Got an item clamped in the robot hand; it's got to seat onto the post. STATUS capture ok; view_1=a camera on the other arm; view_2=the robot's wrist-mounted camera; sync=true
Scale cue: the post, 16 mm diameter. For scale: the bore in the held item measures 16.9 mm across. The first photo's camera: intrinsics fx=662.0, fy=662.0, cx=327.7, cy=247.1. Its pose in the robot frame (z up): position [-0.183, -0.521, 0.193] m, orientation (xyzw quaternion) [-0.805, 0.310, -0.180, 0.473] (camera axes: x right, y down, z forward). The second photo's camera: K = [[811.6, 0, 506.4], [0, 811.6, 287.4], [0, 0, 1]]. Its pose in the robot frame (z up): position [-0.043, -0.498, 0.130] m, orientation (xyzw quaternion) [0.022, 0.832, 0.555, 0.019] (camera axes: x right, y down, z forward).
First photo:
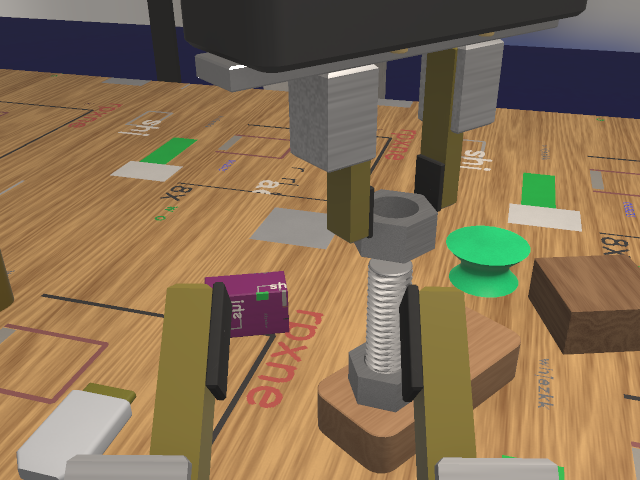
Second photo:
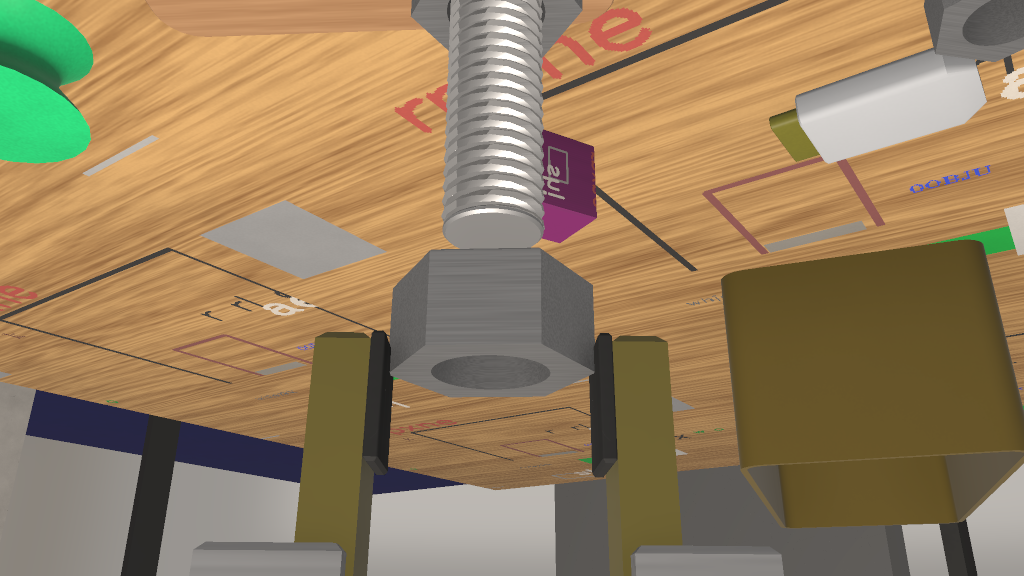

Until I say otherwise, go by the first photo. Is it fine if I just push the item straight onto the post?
Yes. It's lined up and straight, so slide it straight on.
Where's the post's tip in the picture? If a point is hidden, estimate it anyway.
[390, 263]
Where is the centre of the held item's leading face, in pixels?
[391, 242]
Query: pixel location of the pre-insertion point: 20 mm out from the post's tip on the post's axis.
[393, 211]
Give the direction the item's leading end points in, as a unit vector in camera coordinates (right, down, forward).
[0.00, 0.87, 0.49]
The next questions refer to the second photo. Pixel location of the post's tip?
[493, 234]
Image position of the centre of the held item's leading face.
[492, 284]
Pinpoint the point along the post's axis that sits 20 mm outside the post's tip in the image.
[491, 361]
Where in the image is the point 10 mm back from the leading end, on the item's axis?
[491, 349]
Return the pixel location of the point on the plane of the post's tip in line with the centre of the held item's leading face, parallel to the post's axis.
[492, 234]
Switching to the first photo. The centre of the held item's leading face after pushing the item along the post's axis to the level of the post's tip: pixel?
[390, 263]
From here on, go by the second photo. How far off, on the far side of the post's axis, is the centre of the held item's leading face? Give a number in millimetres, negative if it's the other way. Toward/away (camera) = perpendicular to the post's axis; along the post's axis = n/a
0.0
